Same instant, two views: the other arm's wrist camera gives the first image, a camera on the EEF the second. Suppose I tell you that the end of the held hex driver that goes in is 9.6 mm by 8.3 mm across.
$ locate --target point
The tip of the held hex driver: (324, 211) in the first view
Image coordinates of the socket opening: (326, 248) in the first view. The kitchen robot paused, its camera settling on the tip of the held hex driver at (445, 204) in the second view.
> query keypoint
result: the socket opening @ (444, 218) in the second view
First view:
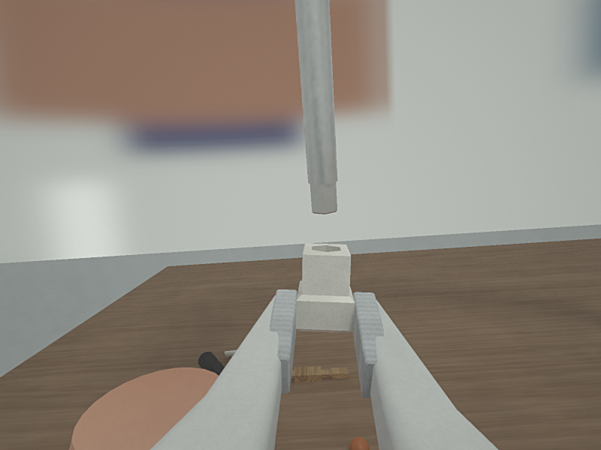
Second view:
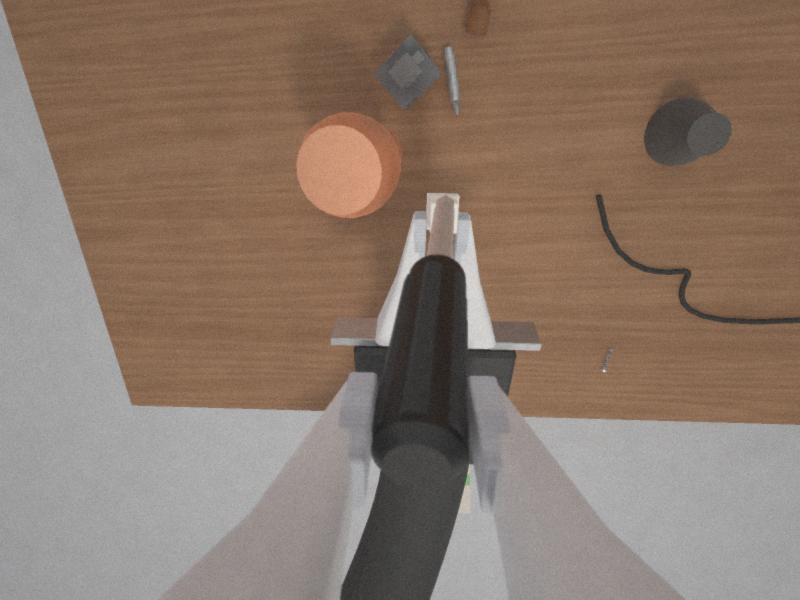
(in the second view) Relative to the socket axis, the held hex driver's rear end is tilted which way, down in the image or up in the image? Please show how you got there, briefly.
Leading end at (445, 204)
50 mm back along its center line: (440, 249)
If it were straight, that would be at (453, 228)
The difference has a component of 21.2 px down in the image
At about 2.54 px/mm, that's 21.2 / 2.54 = 8.3 mm
Its rear end leans asin(8.3 / 50) = 10° that way, so its leading end points up in the image
Final answer: Down
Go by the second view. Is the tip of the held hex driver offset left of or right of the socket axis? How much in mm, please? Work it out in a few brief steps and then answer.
Leading end at (445, 204), socket at (444, 218)
Gap along the axis ≈ 10.8 mm
Pushed straight in, it lands at (443, 200)
Its miss has a component of 1.0 px left
Scale that way ≈ 1.97 px/mm
Offset = 1.0 / 1.97 = 0.5 mm
Final answer: Left, 0.5 mm
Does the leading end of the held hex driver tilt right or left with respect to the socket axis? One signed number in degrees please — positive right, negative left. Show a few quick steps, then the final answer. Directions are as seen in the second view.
Leading end at (445, 204)
50 mm back along its center line: (440, 249)
If it were straight, that would be at (453, 228)
The difference has a component of 11.7 px left
At about 2.61 px/mm, that's 11.7 / 2.61 = 4.5 mm
Its rear end leans asin(4.5 / 50) = 5° that way, so its leading end points right
Final answer: +5
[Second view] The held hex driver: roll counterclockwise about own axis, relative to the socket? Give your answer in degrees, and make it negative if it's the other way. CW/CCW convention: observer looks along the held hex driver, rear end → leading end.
0
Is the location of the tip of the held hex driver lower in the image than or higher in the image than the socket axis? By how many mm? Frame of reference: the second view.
Higher, 9.3 mm
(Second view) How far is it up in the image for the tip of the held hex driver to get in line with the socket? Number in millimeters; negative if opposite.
-9.3
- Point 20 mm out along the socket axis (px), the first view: (328, 184)
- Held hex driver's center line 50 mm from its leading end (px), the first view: (314, 45)
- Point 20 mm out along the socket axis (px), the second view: (446, 227)
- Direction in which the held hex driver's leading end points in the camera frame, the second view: [0.13, -0.53, 0.84]
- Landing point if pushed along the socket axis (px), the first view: (323, 242)
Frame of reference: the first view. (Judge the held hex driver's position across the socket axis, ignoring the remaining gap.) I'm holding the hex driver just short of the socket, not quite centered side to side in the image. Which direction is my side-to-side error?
Leftward.
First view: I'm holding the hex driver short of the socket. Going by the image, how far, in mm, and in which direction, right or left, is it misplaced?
0.8 mm, left
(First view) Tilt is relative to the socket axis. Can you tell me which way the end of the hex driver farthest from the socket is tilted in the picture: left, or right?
Left
